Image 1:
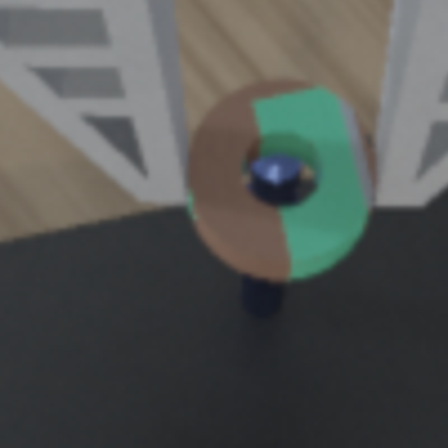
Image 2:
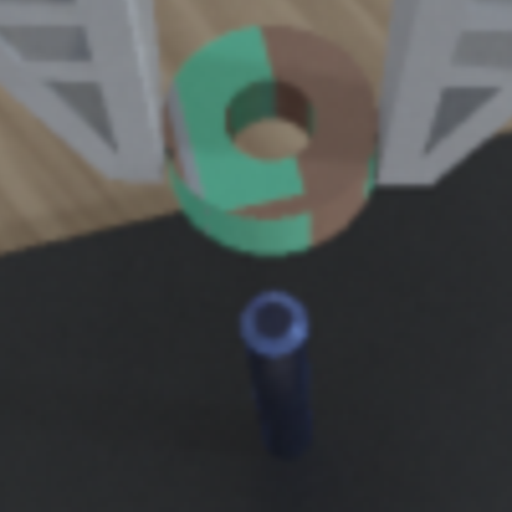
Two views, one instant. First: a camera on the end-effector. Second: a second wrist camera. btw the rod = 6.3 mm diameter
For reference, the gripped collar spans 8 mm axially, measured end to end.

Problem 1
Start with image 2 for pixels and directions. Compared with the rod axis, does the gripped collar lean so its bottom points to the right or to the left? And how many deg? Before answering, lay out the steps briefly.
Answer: Bottom at [272, 159]
10 mm back along its center line: [269, 106]
If it were straight, that would be at [268, 117]
The difference has a component of 2.0 px to the right
At about 11.76 px/mm, that's 2.0 / 11.76 = 0.2 mm
Its top leans asin(0.2 / 10) = 1° that way, so its bottom points to the left
Answer: 1° left
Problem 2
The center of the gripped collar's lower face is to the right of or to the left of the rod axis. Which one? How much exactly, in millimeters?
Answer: 1.4 mm right
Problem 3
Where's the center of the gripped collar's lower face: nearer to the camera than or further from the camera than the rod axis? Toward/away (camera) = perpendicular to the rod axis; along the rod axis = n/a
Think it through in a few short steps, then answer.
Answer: Image 2: bottom at [272, 159], rod at [273, 320]
Image 1: bottom at [279, 191], rod at [277, 151]
Let g be the gap along the axis, d the offset away from image 2's camera, and s the offset to the right in image 2
s ≈ 1.4 mm
In image 2 it looks 14.5 mm out along the axis: 0.27 g + 0.96 d - 0.01 s = 14.5
In image 1 it looks -4.1 mm out along the axis: 0.4 g - 0.9 d - 0.17 s = -4.1
Solving: g = 14.9 mm, d = 10.9 mm
Answer: Further
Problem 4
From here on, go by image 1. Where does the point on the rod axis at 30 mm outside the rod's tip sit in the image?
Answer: [290, 24]
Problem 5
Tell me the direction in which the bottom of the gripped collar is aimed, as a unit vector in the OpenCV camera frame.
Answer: [-0.03, 0.19, 0.98]
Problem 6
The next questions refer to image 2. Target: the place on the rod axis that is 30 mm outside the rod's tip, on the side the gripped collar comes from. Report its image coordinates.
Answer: [261, 219]
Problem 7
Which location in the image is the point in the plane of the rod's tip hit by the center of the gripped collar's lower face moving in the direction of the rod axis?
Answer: [277, 212]
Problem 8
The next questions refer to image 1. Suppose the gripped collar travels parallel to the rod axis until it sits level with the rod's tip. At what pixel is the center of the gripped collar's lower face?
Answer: [274, 241]
